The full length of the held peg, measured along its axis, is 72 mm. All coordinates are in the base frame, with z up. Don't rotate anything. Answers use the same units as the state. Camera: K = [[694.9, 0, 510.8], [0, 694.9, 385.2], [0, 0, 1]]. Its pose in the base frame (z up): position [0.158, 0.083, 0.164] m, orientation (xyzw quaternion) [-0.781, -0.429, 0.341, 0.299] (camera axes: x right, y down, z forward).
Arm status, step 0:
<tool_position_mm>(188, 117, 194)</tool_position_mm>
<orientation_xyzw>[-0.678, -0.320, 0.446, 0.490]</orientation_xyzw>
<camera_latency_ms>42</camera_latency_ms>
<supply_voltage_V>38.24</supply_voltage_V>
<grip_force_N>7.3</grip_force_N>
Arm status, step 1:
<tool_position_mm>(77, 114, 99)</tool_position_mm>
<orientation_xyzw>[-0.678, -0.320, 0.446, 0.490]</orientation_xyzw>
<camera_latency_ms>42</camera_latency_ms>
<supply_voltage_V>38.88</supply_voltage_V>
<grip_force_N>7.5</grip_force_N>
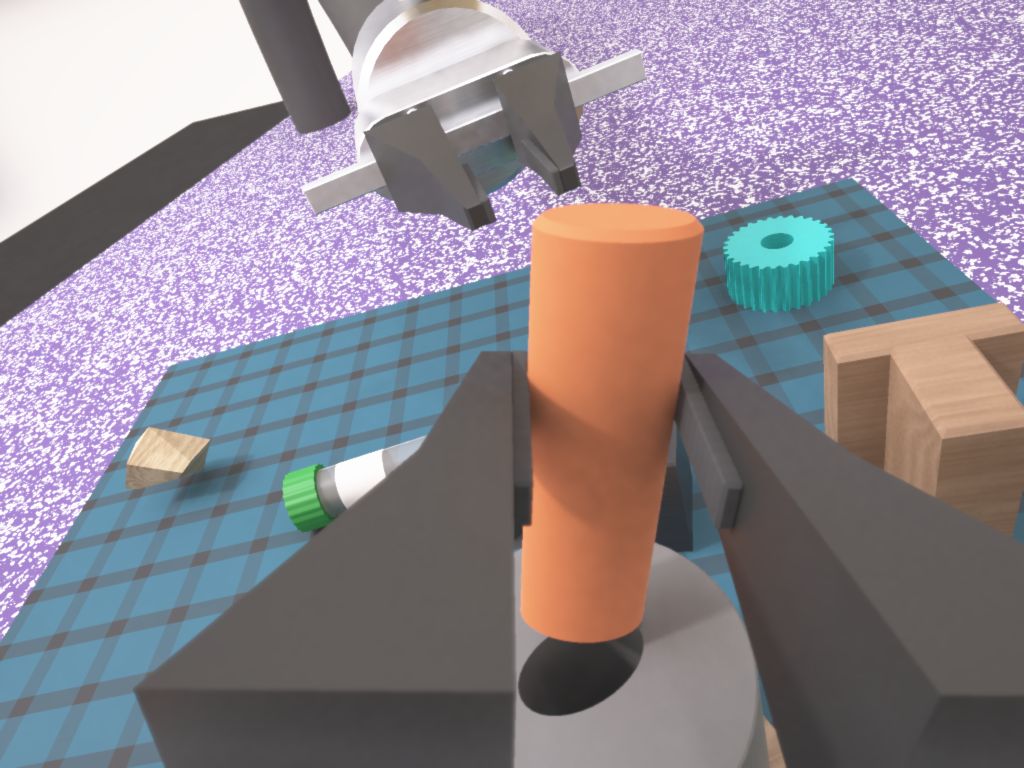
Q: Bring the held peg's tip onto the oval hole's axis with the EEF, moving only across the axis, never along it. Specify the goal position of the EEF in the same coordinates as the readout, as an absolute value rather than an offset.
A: (82, 110, 99)
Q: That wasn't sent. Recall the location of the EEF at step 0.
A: (188, 117, 194)
